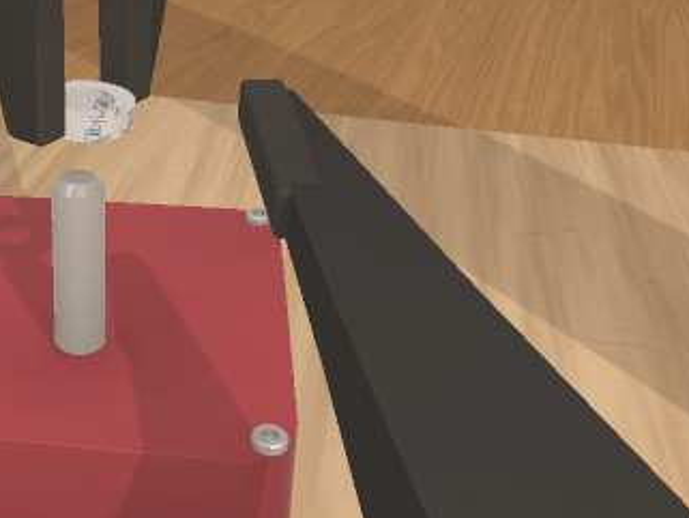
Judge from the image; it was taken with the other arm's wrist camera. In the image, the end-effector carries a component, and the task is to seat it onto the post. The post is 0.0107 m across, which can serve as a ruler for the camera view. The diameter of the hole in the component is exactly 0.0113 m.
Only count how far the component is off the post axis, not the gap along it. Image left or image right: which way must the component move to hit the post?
Image left
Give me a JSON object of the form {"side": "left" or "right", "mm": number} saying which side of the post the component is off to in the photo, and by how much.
{"side": "right", "mm": 1.6}
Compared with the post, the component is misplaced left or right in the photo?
Right
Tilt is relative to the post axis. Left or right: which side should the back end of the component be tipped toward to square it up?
Left
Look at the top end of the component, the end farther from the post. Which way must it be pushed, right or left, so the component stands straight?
Left
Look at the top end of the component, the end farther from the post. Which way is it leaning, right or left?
Right
